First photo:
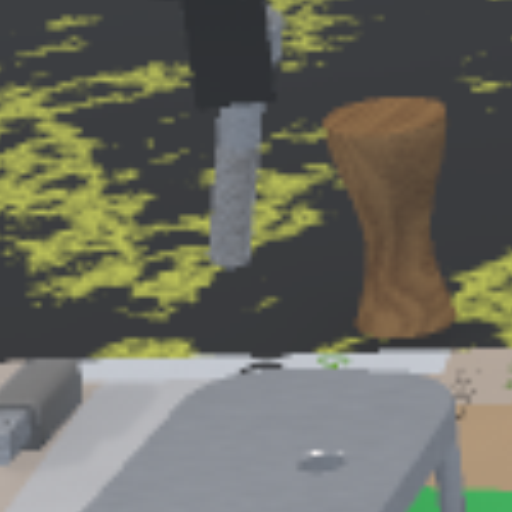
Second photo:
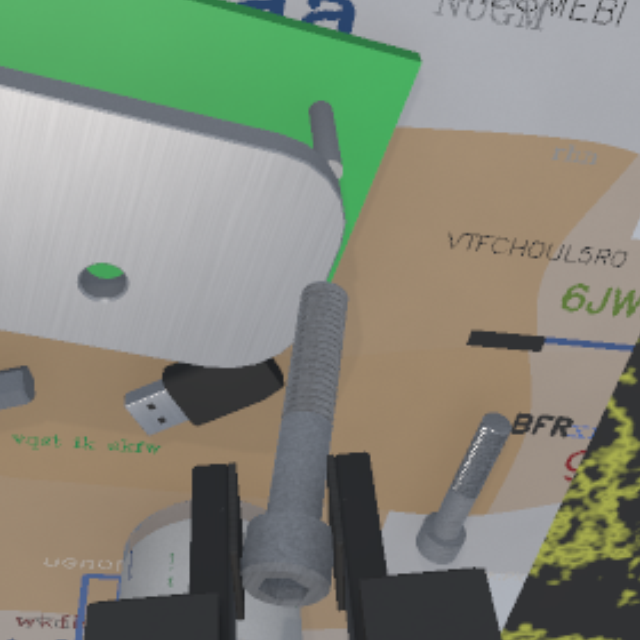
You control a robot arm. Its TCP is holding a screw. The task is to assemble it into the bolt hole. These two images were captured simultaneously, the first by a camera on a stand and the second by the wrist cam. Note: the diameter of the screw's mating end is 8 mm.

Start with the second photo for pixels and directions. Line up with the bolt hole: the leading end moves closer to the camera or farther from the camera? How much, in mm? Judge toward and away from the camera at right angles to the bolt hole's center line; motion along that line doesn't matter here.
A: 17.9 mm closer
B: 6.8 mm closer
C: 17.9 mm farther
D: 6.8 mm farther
C

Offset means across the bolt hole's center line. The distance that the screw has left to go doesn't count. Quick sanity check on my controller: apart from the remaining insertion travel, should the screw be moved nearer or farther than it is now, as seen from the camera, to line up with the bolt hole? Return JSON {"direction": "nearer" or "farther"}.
{"direction": "farther"}

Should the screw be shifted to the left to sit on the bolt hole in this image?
Yes

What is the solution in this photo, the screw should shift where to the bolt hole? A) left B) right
A

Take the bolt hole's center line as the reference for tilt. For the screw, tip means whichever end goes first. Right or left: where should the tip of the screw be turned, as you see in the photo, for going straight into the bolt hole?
left

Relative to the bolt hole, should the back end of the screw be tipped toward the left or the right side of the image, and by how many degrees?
Toward the right side, 9.8 degrees

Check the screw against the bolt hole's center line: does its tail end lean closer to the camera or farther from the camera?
farther

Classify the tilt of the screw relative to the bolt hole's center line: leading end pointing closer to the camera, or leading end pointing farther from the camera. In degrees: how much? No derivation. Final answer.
closer, 12.4 degrees
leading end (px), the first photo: [228, 257]
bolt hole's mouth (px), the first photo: [322, 461]
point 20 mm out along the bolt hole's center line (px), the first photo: [309, 356]
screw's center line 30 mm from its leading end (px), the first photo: [240, 115]
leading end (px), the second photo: [324, 295]
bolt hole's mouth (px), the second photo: [103, 282]
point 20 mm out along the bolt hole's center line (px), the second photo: [92, 354]
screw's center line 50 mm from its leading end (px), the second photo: [284, 586]
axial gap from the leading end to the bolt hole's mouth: 25.3 mm
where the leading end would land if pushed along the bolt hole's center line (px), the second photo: [313, 208]
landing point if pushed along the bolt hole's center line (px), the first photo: [245, 382]
